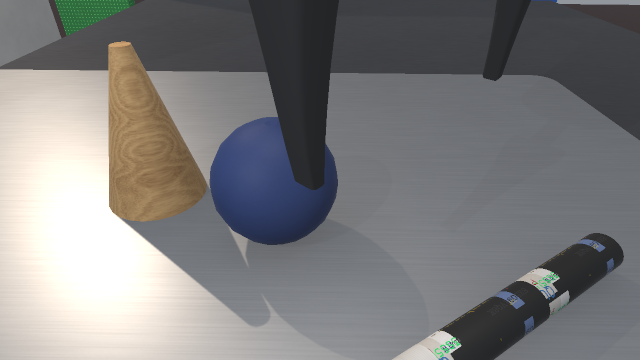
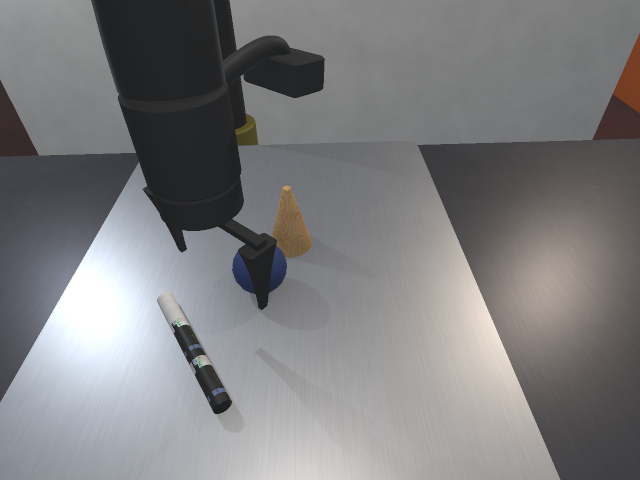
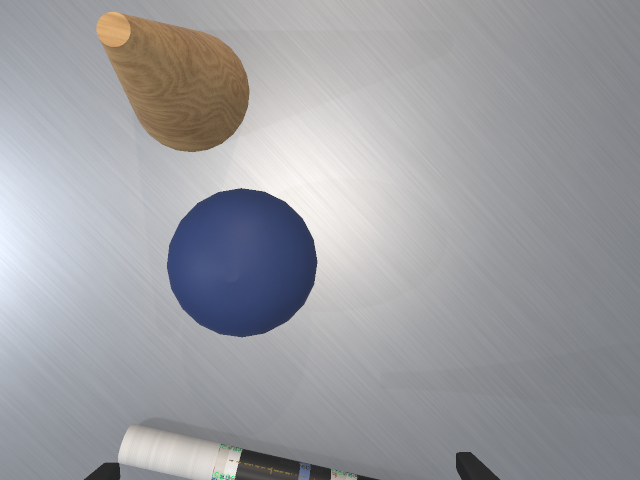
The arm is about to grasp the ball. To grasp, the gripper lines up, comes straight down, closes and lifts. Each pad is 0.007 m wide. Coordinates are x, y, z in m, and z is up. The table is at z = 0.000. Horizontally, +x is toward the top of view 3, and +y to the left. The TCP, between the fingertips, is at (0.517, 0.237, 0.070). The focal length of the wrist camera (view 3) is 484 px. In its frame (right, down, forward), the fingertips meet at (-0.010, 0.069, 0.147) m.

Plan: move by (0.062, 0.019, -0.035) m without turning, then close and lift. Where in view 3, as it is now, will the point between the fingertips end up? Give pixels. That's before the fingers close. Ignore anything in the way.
(241, 250)

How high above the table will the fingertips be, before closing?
0.035 m

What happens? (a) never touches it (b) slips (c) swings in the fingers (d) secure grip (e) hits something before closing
d

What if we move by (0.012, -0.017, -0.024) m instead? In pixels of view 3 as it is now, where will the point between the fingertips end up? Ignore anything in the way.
(340, 395)
